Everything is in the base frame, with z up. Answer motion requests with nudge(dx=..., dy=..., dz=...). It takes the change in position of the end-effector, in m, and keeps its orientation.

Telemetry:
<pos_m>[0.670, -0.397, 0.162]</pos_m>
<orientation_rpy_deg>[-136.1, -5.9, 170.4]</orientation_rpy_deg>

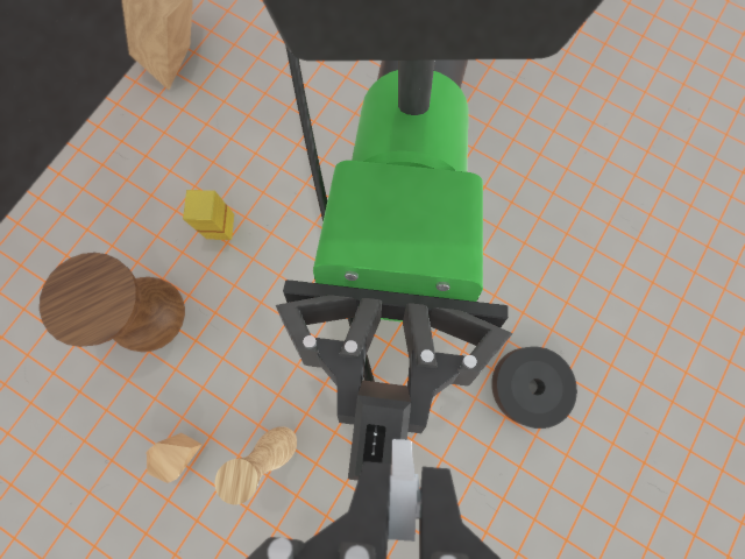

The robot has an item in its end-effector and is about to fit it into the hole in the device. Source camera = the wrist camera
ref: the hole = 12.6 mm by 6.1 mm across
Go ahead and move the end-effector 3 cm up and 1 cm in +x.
nudge(dx=0.010, dy=0.000, dz=0.030)
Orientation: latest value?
[-136.1, -5.9, 170.4]
